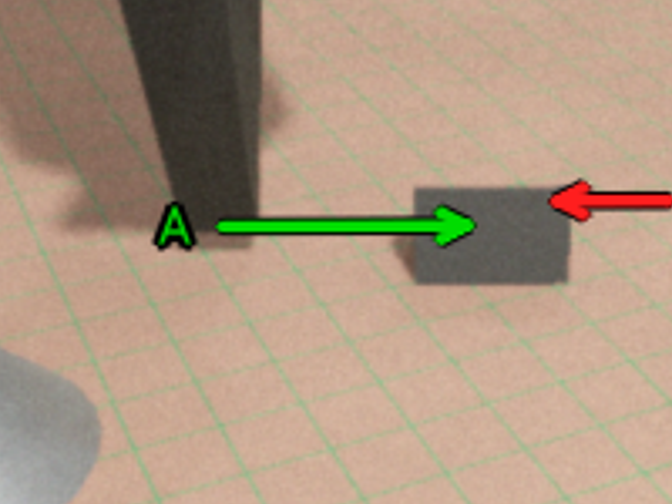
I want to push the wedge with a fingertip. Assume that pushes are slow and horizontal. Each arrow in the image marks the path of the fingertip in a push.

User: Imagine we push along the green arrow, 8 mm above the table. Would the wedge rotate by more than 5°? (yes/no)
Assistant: no
